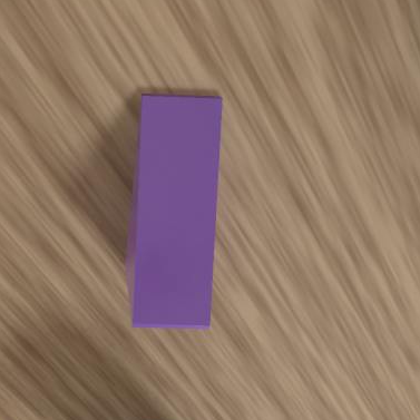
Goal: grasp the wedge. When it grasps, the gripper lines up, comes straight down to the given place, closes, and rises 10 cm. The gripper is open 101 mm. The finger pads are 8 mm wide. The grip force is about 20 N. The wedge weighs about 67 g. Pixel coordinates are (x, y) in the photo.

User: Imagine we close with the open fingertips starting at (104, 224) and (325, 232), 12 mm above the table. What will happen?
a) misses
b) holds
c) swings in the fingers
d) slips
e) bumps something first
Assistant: b
